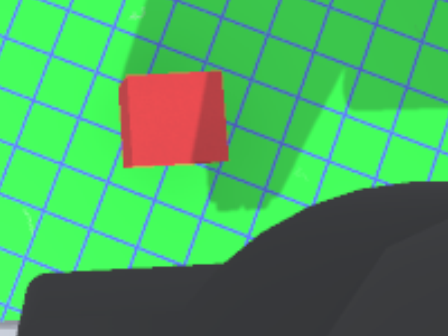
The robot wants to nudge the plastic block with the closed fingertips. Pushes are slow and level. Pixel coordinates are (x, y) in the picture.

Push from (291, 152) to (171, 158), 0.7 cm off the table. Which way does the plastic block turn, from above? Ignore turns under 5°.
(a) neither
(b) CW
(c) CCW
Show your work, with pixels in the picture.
In the picture, it goes mostly left.
The center of mass is at (169, 121).
The push's line passes below the center of mass.
Pushing left, below the center of mass, turns it clockwise.
Answer: b
